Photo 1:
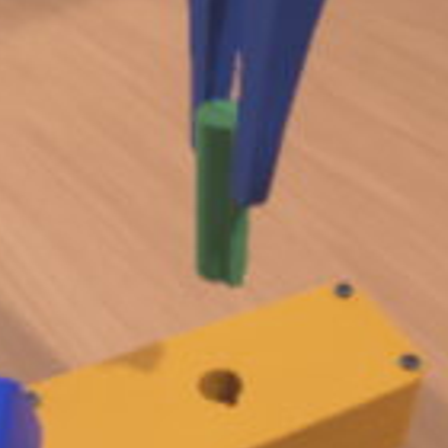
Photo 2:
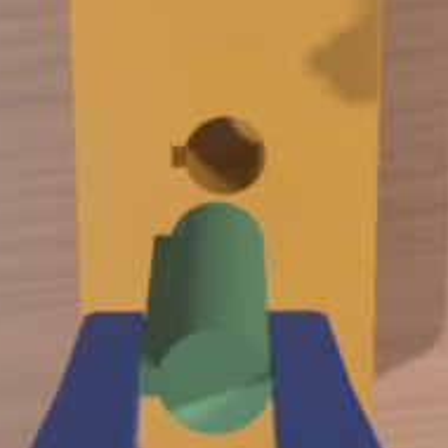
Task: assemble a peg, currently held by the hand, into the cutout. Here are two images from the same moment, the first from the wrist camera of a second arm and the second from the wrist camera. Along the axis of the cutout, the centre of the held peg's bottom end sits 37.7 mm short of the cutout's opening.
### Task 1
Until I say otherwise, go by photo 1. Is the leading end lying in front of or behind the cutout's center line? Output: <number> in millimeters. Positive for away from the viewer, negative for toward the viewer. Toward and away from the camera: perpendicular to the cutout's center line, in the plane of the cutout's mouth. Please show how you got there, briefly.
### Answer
Photo 1: leading end at (220, 267), cutout at (220, 384)
Photo 2: leading end at (217, 246), cutout at (224, 156)
Let g be the gap along the axis, d the offset away from photo 1's camera, and s the offset to the right in photo 1
s ≈ 0.3 mm
In photo 1 it looks 25.0 mm out along the axis: 0.69 g + 0.73 d = 25.0
In photo 2 it looks -1.3 mm across the axis (right is positive): 0.89 d - 0.47 s = -1.3
Solving: g = 37.6 mm, d = -1.3 mm
Final answer: -1.3
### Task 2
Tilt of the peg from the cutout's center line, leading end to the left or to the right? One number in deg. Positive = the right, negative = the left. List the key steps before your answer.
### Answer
Leading end at (220, 267)
30 mm back along its center line: (224, 144)
If it were straight, that would be at (220, 144)
The difference has a component of 3.8 px to the right
At about 5.23 px/mm, that's 3.8 / 5.23 = 0.7 mm
Its rear end leans asin(0.7 / 30) = 1° that way, so its leading end points to the left
Final answer: -1
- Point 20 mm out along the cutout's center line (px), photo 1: (220, 324)
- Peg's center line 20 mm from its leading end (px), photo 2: (215, 313)
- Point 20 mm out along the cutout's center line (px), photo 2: (226, 201)
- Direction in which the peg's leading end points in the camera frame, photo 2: [-0.02, -0.32, 0.95]
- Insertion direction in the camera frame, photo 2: [-0.03, -0.30, 0.95]
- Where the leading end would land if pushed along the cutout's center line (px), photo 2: (215, 154)
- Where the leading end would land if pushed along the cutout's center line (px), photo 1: (221, 388)
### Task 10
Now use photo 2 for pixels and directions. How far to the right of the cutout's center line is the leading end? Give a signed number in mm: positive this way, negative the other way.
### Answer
-1.3
